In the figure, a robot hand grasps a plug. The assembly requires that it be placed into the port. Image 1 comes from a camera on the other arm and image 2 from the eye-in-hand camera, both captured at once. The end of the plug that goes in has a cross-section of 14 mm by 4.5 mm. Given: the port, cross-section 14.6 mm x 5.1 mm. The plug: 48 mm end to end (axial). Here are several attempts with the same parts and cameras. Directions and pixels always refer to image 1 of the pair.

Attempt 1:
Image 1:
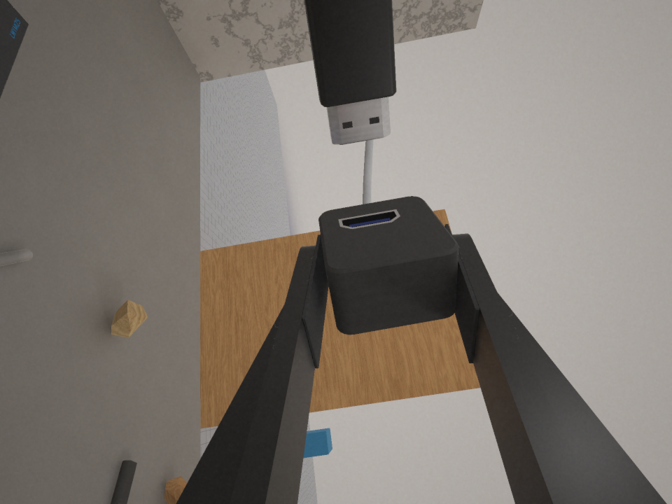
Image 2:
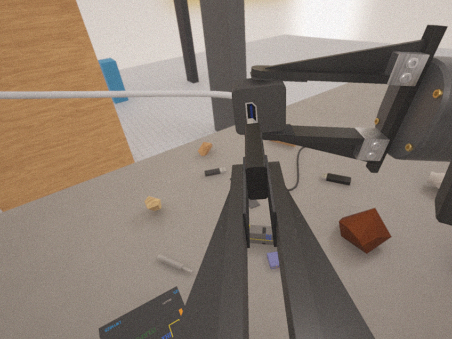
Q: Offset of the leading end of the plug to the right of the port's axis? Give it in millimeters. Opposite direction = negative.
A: 0.0
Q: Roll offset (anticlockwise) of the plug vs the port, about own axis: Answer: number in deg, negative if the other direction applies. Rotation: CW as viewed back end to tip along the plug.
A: 0
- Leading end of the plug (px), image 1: (361,139)
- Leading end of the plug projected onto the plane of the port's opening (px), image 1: (369,219)

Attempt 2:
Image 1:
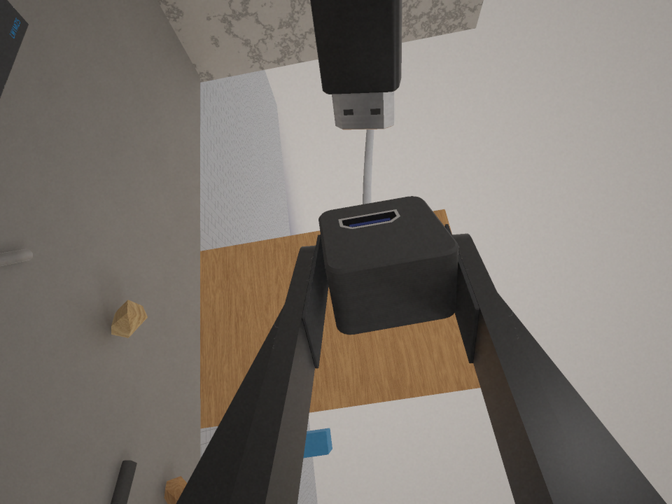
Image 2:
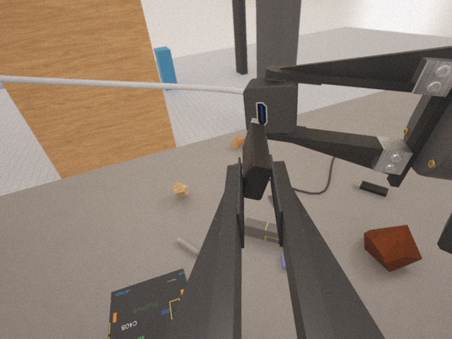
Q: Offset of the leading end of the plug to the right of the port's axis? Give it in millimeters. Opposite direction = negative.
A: 1.1
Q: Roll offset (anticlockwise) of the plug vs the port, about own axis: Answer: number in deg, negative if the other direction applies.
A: -20
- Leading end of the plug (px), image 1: (364,125)
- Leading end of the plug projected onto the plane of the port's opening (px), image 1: (373,216)

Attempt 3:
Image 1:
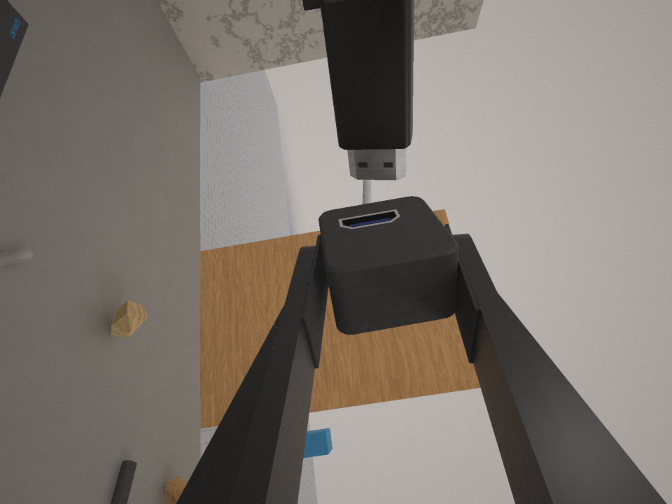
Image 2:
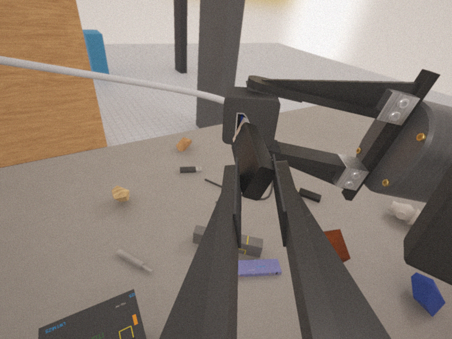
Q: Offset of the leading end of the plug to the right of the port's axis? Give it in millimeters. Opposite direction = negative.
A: 3.2
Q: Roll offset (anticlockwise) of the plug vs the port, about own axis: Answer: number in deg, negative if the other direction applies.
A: -21
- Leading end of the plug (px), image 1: (377,175)
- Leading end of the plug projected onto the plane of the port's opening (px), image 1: (381,217)

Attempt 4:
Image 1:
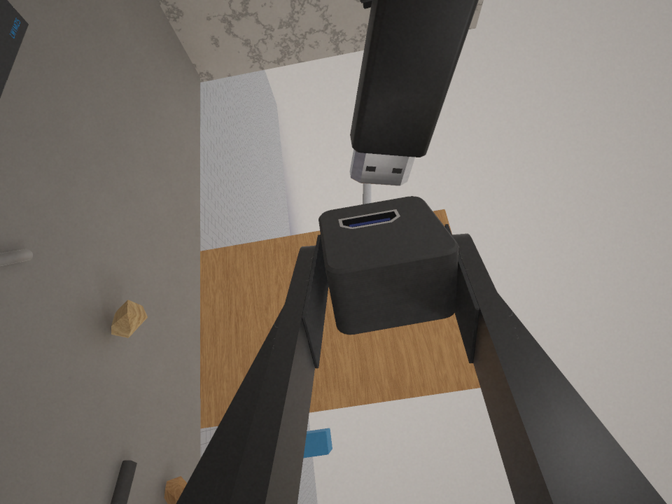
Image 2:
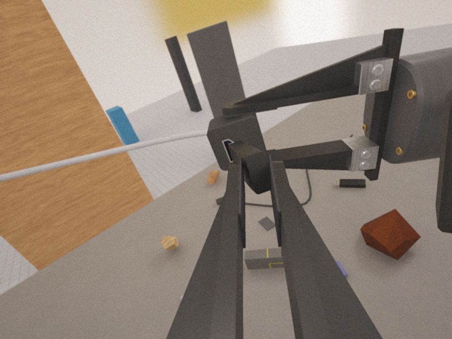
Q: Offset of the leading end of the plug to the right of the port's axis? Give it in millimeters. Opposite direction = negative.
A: 3.3
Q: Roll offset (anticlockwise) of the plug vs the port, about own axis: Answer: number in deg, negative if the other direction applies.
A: -3
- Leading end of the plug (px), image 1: (378,179)
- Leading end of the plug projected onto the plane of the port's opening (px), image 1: (382,224)
